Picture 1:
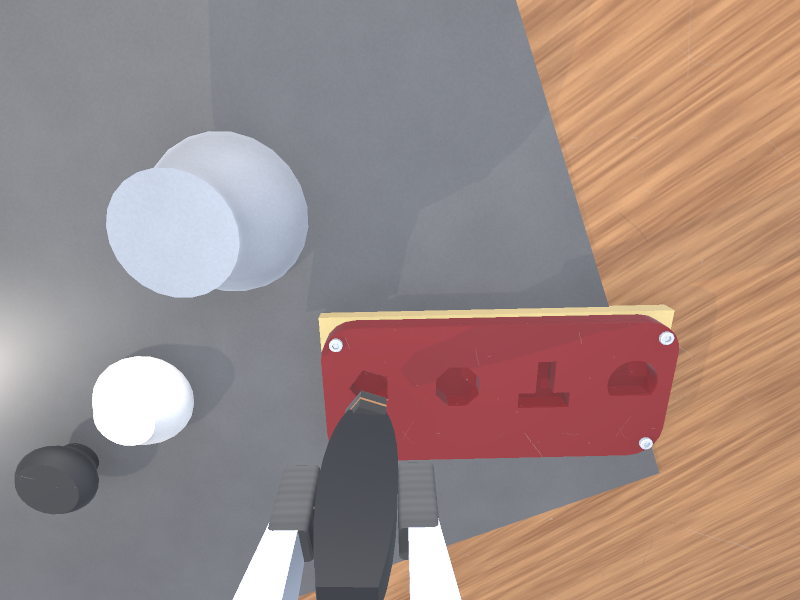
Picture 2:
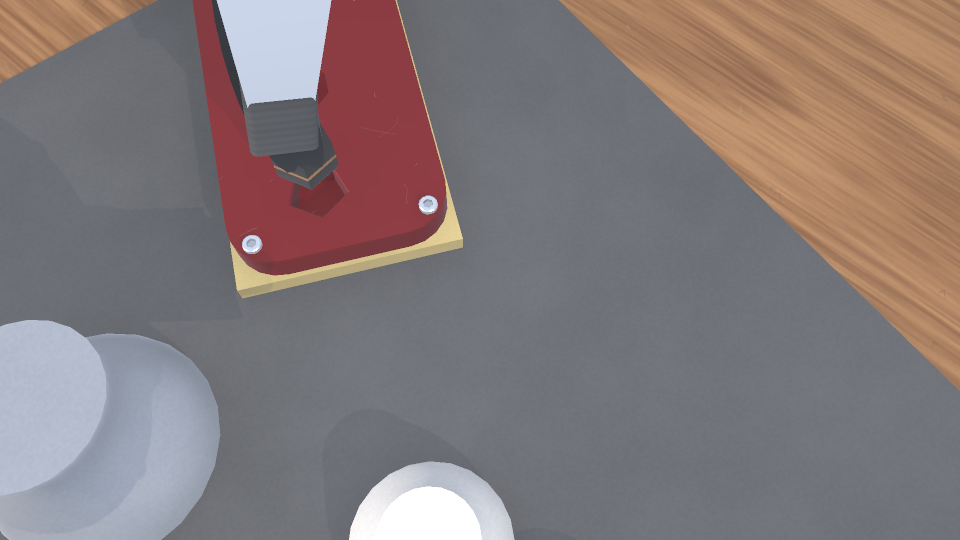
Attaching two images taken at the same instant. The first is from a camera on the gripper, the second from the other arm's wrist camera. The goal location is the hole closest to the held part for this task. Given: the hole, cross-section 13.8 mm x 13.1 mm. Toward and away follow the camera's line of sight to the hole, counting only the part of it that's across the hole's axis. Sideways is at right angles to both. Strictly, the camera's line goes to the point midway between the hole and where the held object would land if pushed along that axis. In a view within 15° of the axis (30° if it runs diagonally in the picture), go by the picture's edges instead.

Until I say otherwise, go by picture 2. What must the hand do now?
Twist the held part 3° counterclockwise, as seen from its tail end. Then guide it straight in.

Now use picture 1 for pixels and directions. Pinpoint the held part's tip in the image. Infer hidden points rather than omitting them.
(368, 408)

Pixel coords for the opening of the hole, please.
(370, 388)

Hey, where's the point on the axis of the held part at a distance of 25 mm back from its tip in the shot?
(362, 461)

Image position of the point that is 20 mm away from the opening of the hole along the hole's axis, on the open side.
(366, 423)

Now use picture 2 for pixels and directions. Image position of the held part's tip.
(308, 164)

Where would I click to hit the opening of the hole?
(317, 190)

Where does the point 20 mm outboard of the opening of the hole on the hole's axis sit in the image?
(300, 144)

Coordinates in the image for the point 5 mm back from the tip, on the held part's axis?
(303, 152)

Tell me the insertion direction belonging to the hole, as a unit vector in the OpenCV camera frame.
[0.00, 0.40, 0.91]

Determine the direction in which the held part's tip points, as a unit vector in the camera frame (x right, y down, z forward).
[0.00, 0.40, 0.91]

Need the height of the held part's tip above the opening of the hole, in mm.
12

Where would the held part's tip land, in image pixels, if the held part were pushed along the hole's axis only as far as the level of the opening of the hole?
(317, 190)

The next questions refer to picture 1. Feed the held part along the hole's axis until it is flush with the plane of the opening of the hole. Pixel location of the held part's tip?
(370, 389)
